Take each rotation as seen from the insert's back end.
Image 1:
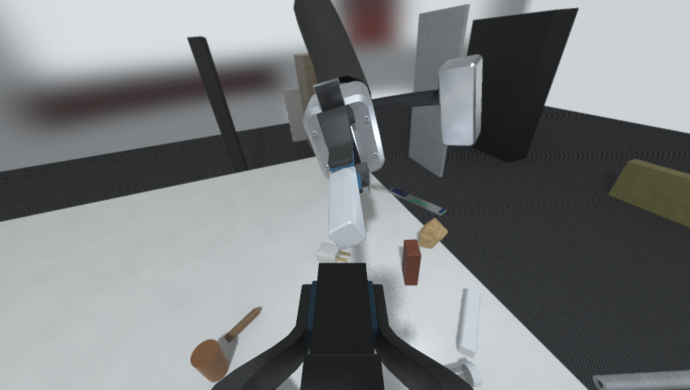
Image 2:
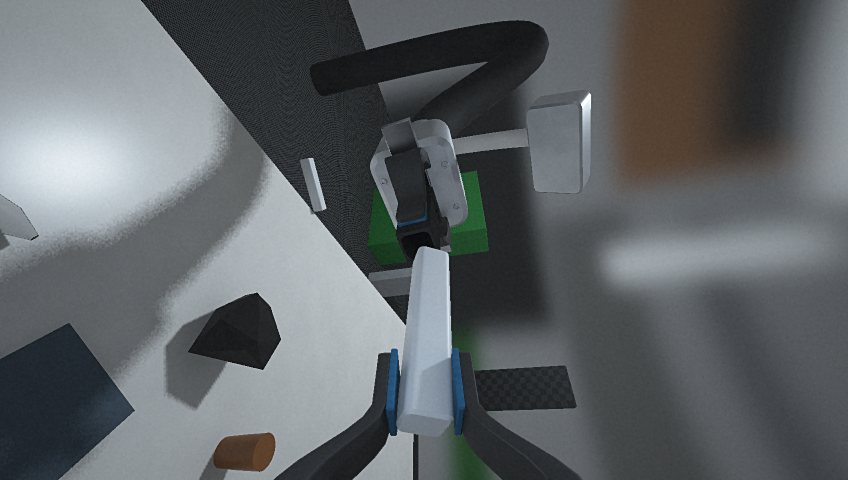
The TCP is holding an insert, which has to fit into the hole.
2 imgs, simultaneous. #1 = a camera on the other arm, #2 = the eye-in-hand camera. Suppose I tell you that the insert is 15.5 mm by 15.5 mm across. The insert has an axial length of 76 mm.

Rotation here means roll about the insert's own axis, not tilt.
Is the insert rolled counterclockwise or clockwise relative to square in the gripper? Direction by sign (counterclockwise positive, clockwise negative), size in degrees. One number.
-17
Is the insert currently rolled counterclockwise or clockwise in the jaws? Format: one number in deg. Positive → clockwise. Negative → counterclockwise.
17
